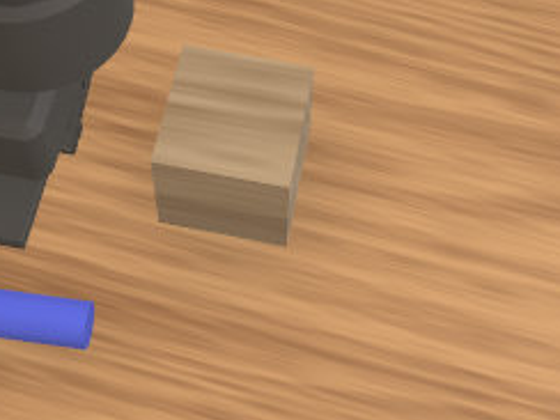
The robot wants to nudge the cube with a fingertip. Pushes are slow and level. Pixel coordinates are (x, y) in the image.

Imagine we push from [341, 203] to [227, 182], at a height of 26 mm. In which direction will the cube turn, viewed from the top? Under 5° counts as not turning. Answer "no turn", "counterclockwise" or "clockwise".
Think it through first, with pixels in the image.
In the image, it goes mostly left.
The center of mass is at [235, 146].
The push's line passes below the center of mass.
Pushing left, below the center of mass, turns it clockwise.
Answer: clockwise
